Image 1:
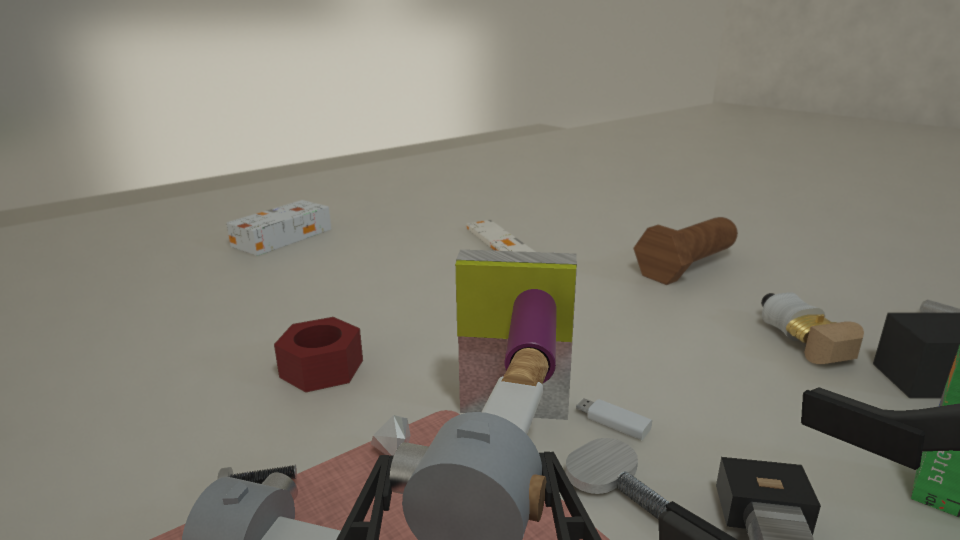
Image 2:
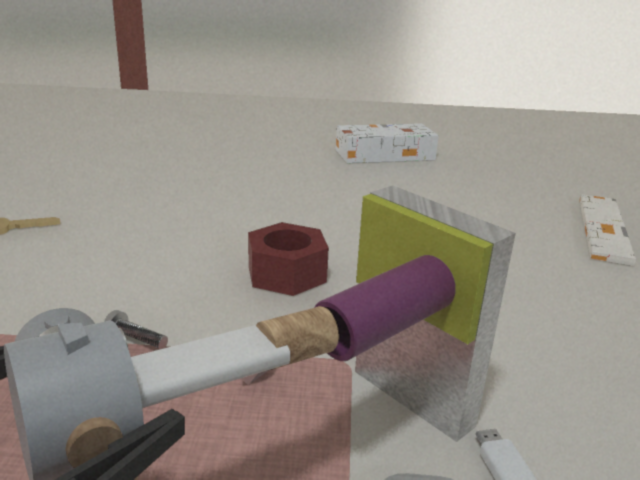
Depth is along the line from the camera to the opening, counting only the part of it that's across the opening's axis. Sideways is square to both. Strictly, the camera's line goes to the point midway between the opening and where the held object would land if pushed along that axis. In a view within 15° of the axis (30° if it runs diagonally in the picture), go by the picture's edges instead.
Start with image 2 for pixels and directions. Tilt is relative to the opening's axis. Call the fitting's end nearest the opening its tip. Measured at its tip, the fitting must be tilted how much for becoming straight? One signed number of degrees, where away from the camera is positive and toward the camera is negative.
+5°

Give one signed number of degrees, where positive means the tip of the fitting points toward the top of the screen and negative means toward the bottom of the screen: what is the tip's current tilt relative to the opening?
-9

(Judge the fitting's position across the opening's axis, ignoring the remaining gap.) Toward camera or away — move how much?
2 mm away from the camera.

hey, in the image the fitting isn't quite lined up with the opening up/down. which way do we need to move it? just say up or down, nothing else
down

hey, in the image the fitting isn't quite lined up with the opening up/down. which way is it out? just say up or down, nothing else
up
